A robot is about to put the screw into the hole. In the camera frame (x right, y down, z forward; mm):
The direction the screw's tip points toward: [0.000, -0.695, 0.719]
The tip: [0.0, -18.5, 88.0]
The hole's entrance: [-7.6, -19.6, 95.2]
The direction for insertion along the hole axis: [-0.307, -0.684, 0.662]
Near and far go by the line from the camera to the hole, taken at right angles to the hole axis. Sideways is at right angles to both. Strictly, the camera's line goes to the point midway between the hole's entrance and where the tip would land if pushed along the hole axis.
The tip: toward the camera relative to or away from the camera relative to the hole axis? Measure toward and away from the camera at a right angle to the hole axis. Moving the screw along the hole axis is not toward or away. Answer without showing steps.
toward
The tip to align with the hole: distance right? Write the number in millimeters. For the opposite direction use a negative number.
-6.7
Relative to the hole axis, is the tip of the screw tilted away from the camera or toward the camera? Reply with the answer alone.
away
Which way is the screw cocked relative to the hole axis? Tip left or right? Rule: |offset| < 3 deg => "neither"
right
